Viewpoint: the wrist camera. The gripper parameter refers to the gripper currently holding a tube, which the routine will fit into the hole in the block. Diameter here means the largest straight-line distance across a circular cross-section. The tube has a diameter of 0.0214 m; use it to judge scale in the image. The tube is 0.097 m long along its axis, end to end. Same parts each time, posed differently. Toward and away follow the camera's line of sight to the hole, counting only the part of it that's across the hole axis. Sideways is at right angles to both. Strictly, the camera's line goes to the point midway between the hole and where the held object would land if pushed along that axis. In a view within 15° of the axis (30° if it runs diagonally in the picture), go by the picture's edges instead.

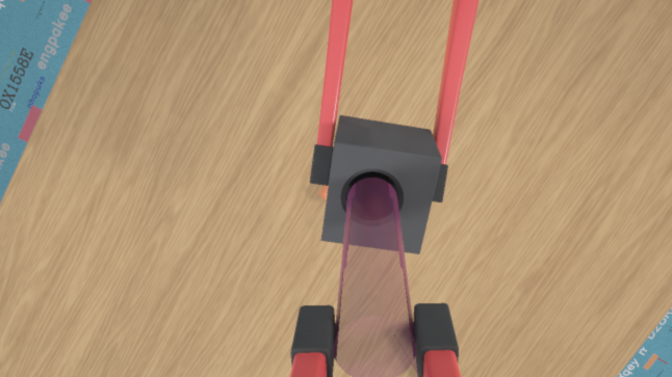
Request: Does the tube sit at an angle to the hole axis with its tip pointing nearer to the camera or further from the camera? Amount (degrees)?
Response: 0 degrees
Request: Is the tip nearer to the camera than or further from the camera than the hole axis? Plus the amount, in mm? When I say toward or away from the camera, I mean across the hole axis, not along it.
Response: 0.0 mm
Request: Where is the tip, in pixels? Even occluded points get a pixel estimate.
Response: x=372, y=200
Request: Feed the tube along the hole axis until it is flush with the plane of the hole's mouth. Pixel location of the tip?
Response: x=372, y=198

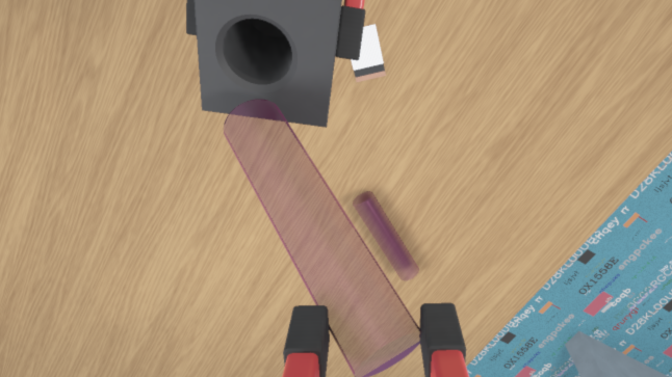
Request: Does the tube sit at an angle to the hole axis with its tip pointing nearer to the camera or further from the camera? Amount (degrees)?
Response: 0 degrees
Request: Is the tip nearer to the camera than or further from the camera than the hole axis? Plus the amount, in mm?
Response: 21.5 mm further
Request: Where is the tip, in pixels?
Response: x=251, y=122
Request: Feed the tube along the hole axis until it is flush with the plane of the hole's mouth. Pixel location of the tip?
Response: x=254, y=113

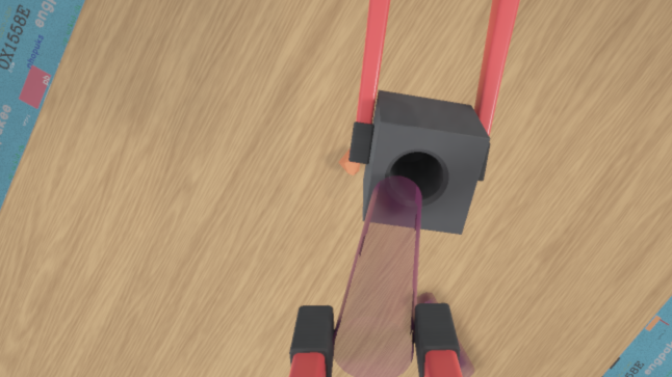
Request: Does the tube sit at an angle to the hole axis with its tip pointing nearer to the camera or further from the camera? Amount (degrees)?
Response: 5 degrees further
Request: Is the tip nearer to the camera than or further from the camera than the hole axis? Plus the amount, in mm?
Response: 6.5 mm further
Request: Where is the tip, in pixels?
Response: x=396, y=198
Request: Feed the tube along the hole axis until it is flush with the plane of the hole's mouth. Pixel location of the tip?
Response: x=396, y=195

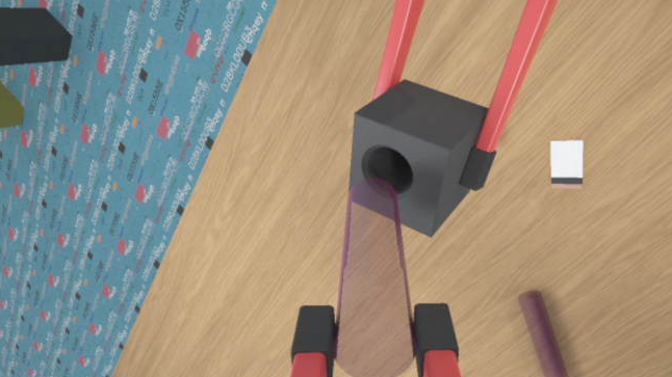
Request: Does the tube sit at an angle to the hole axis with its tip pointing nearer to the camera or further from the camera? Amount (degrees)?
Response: 30 degrees further
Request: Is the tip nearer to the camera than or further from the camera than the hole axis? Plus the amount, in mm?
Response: 4.9 mm further
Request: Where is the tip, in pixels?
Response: x=372, y=200
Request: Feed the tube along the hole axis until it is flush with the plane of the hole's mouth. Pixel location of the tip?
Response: x=387, y=185

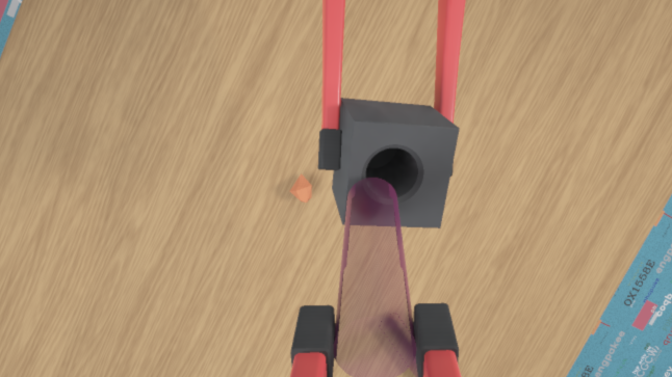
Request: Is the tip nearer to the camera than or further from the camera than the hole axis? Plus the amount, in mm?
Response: 4.5 mm further
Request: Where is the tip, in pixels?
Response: x=372, y=200
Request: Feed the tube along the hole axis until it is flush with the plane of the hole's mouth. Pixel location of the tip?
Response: x=371, y=197

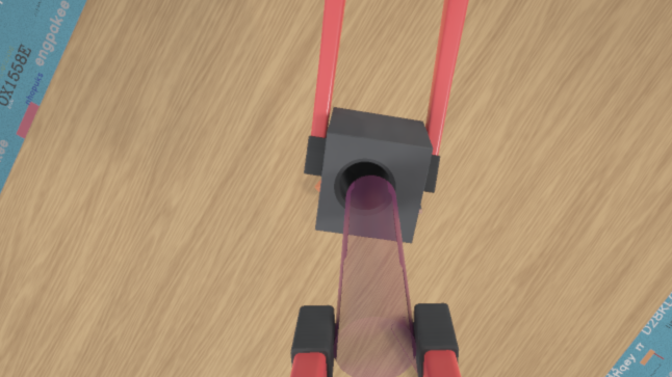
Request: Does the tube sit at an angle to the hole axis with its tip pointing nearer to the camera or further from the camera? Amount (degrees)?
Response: 0 degrees
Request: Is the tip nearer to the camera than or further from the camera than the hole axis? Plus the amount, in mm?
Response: 1.6 mm further
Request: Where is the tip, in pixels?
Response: x=371, y=198
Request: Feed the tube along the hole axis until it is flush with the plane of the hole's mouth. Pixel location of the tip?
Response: x=371, y=191

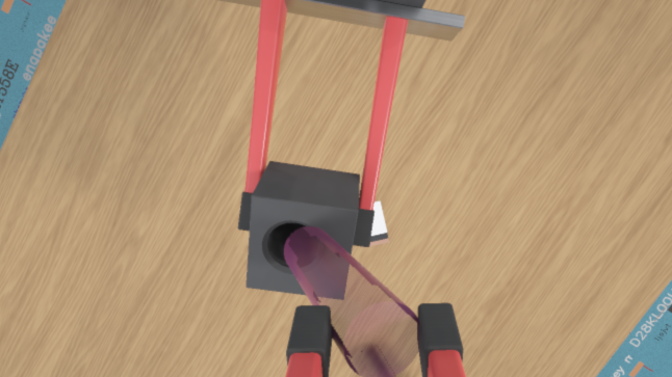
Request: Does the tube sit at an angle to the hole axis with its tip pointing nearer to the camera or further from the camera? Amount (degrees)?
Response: 19 degrees further
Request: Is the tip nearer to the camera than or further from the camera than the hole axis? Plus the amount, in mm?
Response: 3.4 mm nearer
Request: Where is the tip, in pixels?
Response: x=308, y=250
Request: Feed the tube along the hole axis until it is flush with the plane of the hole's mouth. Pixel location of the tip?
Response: x=309, y=245

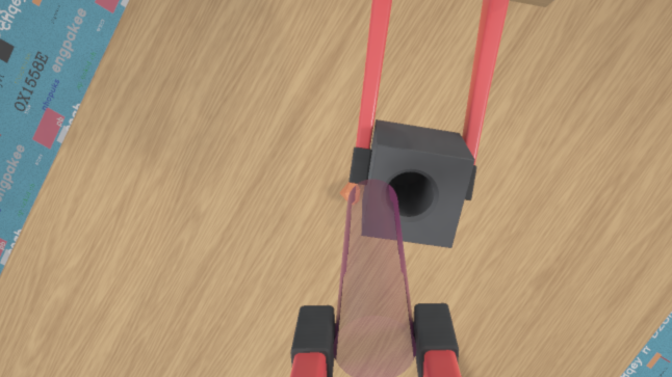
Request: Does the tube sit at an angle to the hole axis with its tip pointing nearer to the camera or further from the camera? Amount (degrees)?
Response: 0 degrees
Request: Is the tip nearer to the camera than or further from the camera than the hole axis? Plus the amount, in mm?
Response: 7.9 mm nearer
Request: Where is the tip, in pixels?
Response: x=372, y=201
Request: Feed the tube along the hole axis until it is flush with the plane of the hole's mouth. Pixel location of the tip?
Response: x=372, y=184
